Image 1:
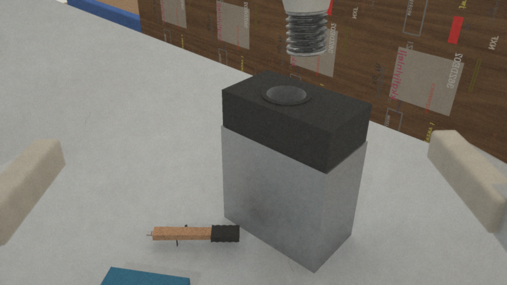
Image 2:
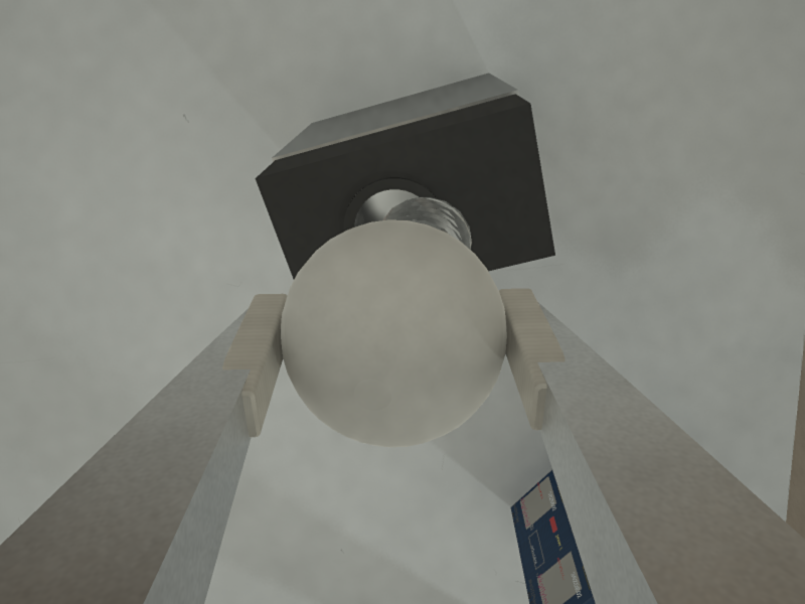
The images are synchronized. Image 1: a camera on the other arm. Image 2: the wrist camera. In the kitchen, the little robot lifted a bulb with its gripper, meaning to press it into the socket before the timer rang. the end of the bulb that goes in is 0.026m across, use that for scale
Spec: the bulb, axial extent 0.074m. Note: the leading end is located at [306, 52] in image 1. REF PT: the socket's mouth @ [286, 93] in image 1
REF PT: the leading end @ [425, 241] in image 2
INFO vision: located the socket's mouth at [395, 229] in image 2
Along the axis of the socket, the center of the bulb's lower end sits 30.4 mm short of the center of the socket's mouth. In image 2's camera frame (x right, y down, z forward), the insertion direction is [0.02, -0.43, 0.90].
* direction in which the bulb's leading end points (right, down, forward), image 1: [0.05, 0.90, 0.43]
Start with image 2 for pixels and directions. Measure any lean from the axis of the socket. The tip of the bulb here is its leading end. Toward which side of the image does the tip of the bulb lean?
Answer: Right
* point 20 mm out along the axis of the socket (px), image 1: [287, 65]
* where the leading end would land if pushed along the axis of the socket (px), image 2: [423, 209]
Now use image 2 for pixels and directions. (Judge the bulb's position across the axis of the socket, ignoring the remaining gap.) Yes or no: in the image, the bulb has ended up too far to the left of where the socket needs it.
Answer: No
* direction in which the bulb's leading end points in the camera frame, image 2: [0.15, -0.42, 0.90]
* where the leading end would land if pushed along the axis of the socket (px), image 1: [303, 96]
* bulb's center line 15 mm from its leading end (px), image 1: [306, 27]
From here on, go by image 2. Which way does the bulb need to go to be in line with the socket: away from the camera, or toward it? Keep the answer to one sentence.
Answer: It needs to go away from the camera.
